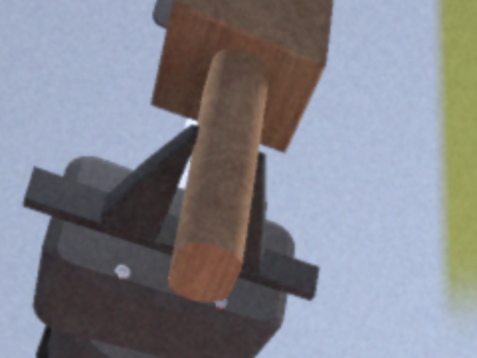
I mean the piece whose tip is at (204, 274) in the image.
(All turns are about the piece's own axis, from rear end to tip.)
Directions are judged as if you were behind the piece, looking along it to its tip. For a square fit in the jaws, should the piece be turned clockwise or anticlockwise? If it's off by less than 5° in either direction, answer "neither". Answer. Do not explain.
neither

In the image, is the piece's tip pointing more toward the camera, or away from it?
Toward

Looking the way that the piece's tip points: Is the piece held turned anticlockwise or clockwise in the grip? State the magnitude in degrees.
Clockwise, 3°
